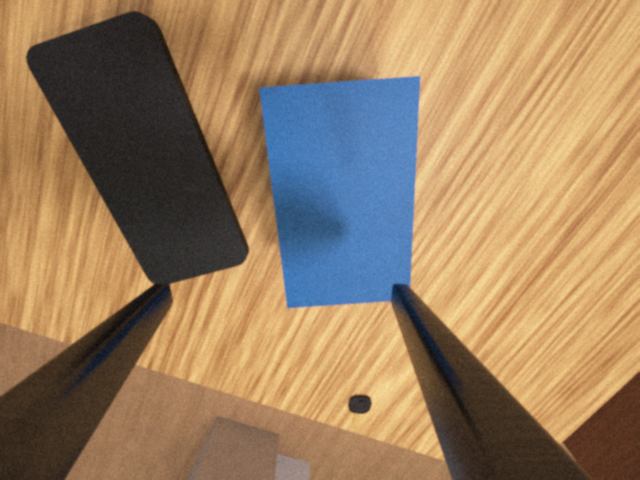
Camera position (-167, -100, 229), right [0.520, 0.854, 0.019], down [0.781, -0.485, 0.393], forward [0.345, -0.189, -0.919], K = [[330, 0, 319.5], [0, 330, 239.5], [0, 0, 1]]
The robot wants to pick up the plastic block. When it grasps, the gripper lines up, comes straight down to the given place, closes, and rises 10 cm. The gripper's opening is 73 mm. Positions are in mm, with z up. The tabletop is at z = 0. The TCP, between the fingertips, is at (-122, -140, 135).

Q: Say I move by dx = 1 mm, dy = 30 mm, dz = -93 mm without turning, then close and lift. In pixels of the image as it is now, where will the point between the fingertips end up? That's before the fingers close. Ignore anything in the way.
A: (340, 183)

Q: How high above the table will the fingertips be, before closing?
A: 42 mm

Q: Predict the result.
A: It's held firmly, and lifts cleanly.

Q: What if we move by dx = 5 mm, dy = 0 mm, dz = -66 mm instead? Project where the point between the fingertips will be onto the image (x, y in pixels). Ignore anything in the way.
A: (298, 231)

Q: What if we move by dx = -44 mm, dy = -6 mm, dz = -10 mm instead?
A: (192, 184)

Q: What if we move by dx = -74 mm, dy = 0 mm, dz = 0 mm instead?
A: (121, 84)

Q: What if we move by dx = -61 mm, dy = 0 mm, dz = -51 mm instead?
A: (209, 118)

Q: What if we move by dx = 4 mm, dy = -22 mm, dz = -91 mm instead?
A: (268, 234)

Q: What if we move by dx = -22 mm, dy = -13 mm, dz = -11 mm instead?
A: (219, 249)

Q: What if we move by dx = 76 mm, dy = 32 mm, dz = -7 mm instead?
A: (452, 382)

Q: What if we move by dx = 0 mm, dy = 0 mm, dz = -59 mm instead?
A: (293, 228)
